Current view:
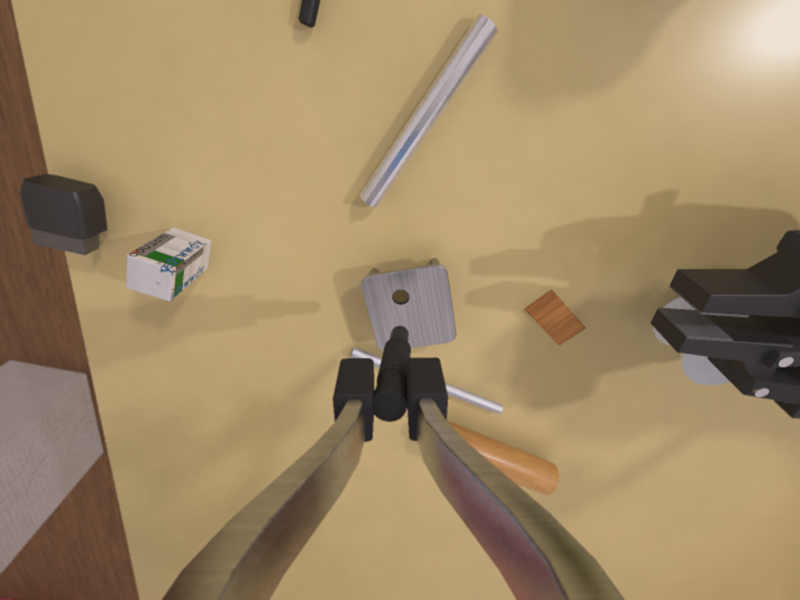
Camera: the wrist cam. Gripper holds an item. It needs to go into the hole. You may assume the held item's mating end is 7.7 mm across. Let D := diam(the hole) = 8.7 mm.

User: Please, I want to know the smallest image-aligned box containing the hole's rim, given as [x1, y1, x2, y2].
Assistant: [392, 289, 409, 304]

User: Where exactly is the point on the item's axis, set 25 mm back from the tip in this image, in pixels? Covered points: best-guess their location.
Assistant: x=396, y=358

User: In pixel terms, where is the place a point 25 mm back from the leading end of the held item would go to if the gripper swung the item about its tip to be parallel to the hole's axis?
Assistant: x=398, y=371

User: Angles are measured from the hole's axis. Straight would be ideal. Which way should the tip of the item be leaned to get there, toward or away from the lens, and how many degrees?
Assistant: Toward the lens, 12°

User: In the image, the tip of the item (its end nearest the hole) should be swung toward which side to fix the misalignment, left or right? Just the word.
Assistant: left

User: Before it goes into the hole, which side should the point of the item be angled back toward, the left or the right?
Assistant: It should be angled back toward the left.

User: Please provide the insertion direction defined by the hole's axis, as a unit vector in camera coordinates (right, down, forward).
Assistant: [0.02, -0.49, 0.87]

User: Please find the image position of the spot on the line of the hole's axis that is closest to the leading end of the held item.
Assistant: x=399, y=328

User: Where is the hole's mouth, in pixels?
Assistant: x=400, y=297

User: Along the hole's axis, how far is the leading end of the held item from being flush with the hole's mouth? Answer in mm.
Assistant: 28.5 mm

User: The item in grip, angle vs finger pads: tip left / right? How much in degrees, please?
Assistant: 5 deg right

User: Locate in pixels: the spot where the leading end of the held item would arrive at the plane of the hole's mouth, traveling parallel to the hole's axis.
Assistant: x=401, y=301

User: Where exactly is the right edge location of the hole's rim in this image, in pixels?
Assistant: x=409, y=297

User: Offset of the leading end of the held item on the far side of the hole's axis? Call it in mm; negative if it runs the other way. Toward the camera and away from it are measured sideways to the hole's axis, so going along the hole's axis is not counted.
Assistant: 2.4

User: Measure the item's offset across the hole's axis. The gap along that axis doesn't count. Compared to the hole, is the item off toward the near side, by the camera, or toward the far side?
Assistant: Toward the far side, 2.4 mm.

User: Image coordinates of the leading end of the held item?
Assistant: x=400, y=333

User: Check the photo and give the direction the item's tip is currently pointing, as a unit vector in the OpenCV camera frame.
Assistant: [0.06, -0.29, 0.96]

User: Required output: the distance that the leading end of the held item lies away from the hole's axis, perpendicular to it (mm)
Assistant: 2.5

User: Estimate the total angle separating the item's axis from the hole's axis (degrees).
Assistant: 12
